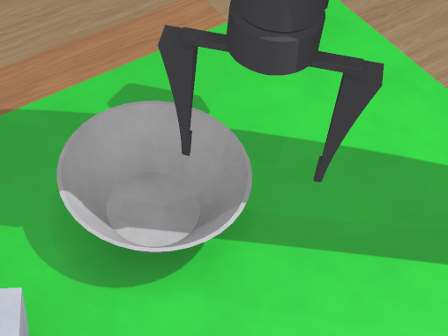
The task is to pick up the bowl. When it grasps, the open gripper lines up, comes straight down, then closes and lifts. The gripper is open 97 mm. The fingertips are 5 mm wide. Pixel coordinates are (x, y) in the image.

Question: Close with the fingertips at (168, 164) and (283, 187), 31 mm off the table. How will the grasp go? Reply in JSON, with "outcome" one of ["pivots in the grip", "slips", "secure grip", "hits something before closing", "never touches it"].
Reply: {"outcome": "pivots in the grip"}
